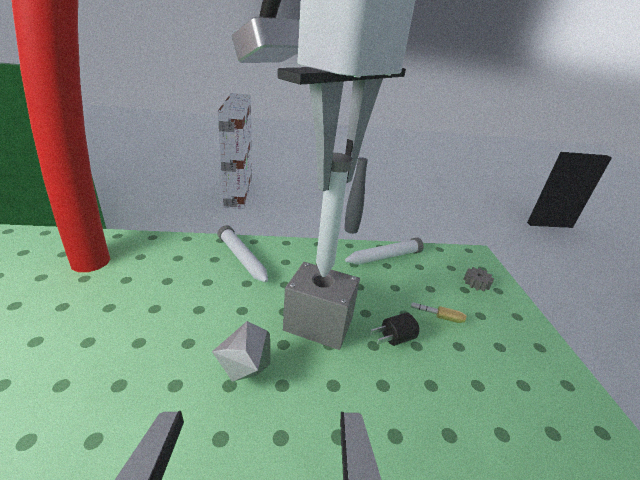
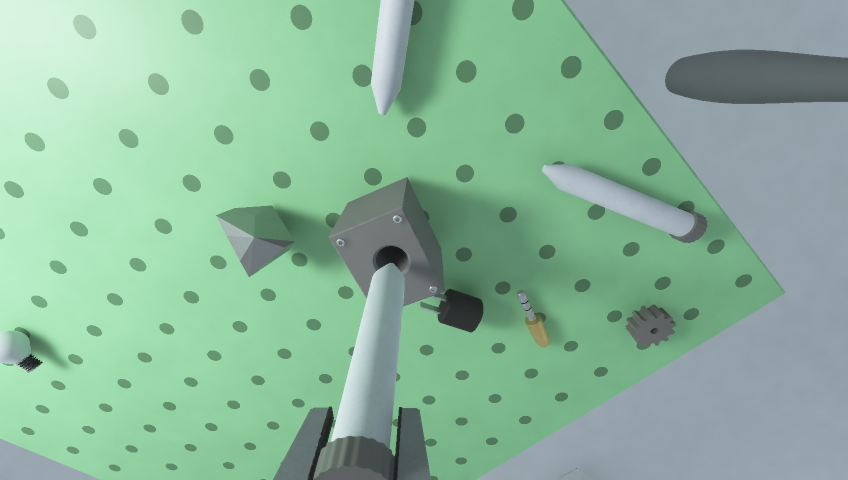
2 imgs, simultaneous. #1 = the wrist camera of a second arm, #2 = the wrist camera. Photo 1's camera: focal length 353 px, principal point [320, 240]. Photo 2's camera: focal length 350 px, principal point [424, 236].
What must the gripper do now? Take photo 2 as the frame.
It's lined up and straight, so slide it straight in.
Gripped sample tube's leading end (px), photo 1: [323, 275]
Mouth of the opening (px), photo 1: [323, 280]
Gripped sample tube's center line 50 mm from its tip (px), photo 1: [329, 231]
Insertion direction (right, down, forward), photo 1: [-0.09, 0.84, 0.54]
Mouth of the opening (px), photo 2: [391, 261]
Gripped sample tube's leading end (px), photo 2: [391, 266]
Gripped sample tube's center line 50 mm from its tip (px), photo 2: [381, 323]
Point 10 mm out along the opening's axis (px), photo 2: [390, 270]
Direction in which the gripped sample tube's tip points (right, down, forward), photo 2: [0.00, -0.44, 0.90]
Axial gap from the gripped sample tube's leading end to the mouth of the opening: 5 mm
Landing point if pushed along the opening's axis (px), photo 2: [392, 261]
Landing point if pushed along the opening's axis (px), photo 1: [323, 279]
